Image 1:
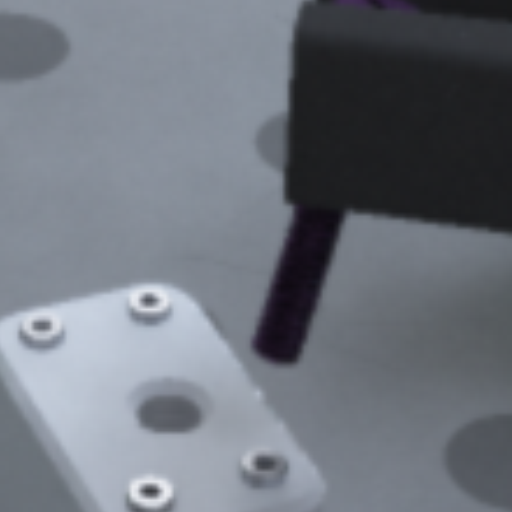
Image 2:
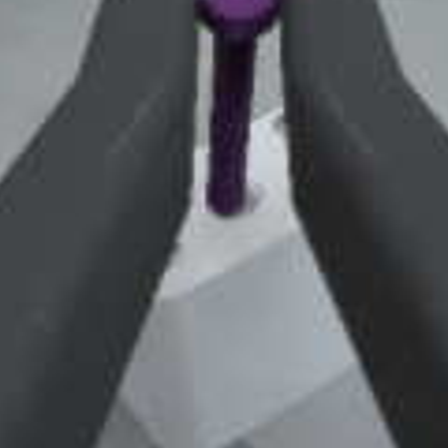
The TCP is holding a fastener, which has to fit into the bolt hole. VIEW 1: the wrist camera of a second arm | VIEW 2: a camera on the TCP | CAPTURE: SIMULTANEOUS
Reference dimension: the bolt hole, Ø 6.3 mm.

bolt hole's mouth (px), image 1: (169, 405)
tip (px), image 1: (274, 353)
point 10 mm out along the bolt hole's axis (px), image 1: (172, 318)
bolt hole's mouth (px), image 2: (232, 197)
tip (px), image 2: (224, 201)
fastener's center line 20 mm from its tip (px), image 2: (232, 88)
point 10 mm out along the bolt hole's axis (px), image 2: (223, 135)
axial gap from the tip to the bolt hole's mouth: 7.5 mm
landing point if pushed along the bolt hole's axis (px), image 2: (232, 249)
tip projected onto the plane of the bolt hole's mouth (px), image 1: (271, 418)
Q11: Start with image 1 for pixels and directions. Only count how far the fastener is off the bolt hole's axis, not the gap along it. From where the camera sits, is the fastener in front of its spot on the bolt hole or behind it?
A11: in front
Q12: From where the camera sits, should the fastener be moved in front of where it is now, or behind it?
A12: behind
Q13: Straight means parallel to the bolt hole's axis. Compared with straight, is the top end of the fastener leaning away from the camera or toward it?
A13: Away
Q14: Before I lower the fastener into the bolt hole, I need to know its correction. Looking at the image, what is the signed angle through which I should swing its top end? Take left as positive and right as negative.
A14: 14°
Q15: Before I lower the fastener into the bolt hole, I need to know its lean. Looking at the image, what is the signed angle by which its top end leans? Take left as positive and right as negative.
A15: -14°
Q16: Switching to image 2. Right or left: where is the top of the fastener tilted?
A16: right
